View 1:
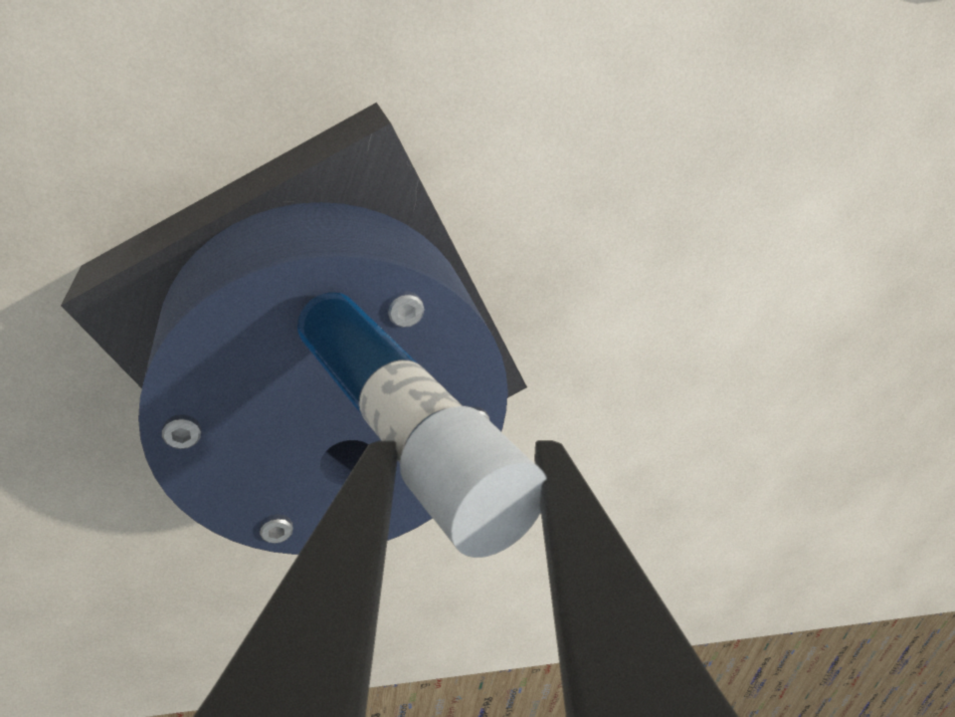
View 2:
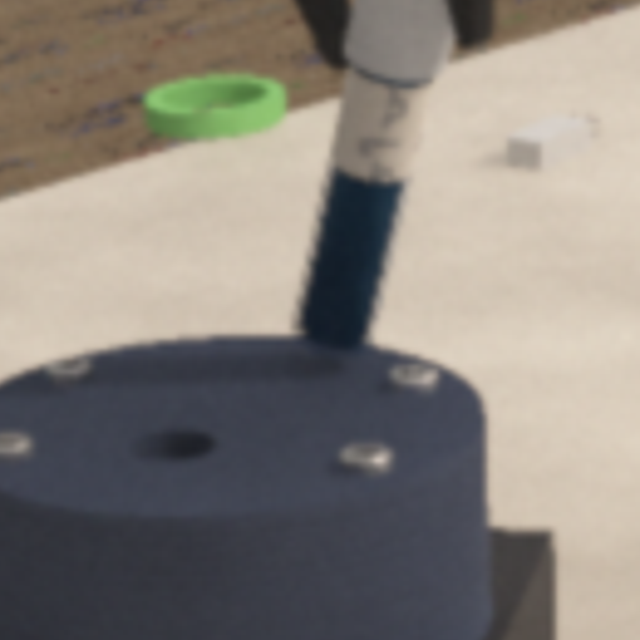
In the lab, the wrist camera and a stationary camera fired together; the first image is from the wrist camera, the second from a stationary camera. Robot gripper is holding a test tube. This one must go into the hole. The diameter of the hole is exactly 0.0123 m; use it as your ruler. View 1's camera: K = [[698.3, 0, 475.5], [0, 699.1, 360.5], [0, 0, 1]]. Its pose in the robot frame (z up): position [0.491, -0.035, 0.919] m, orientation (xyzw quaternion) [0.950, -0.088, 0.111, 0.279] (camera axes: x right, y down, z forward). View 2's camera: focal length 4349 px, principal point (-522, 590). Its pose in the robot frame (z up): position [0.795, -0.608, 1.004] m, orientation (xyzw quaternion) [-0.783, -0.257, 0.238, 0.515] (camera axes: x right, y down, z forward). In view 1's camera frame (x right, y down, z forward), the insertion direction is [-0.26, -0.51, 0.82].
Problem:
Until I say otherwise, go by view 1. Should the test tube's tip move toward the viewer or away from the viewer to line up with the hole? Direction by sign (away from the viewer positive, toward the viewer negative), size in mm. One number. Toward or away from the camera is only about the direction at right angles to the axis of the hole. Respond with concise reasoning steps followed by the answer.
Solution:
View 1: tip at (326, 319), hole at (349, 462)
View 2: tip at (330, 339), hole at (172, 445)
Let g be the gap along the axis, d the offset away from view 1's camera, and s the offset to the right in view 1
s ≈ 0.6 mm
In view 1 it looks -26.2 mm out along the axis: 0.64 g + 0.77 d = -26.2
In view 2 it looks 13.8 mm out along the axis: 0.94 g - 0.27 d - 0.2 s = 13.8
Solving: g = 4.1 mm, d = -37.4 mm
Answer: 37.4
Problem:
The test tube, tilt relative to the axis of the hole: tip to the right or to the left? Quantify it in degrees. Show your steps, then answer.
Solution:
Tip at (326, 319)
50 mm back along its center line: (468, 475)
If it were straight, that would be at (360, 507)
The difference has a component of 112.6 px to the right
At about 7.91 px/mm, that's 112.6 / 7.91 = 14.2 mm
Its back end leans asin(14.2 / 50) = 16° that way, so its tip points to the left
Answer: 16 deg left
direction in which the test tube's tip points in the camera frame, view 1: [-0.52, -0.45, 0.73]
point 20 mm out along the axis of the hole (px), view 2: (164, 306)
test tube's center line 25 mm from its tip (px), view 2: (366, 182)
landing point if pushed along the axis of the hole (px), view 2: (331, 366)
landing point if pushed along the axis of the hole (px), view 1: (325, 309)
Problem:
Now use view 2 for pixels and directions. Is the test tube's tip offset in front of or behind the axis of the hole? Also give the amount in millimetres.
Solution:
29.9 mm behind
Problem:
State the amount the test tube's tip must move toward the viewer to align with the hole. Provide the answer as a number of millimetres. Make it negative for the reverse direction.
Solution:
29.9
